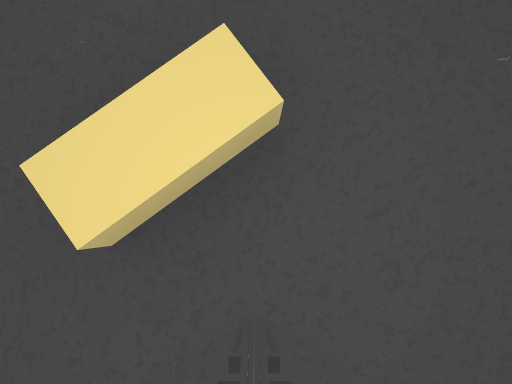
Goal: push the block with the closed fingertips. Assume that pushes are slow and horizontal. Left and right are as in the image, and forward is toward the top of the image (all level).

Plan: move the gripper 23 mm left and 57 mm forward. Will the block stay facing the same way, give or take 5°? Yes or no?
No

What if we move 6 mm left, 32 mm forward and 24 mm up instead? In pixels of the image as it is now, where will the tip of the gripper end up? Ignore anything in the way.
(231, 219)

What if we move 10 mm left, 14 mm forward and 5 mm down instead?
(224, 275)

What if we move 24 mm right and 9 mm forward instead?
(332, 296)

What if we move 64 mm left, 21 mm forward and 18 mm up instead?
(7, 262)
